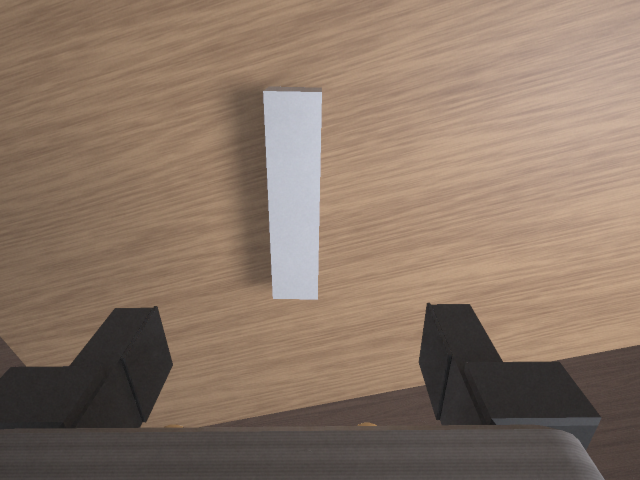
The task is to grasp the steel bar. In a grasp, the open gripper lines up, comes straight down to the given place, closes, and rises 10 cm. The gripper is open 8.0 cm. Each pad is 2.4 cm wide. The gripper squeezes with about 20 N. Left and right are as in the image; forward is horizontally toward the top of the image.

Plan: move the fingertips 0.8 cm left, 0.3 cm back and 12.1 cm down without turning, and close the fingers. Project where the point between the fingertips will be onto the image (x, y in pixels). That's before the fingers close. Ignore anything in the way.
(293, 202)

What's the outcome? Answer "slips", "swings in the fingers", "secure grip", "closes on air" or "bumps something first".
secure grip

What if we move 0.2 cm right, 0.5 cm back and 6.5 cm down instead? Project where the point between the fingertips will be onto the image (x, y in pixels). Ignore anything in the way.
(308, 249)

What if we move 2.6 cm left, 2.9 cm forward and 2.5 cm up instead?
(163, 311)
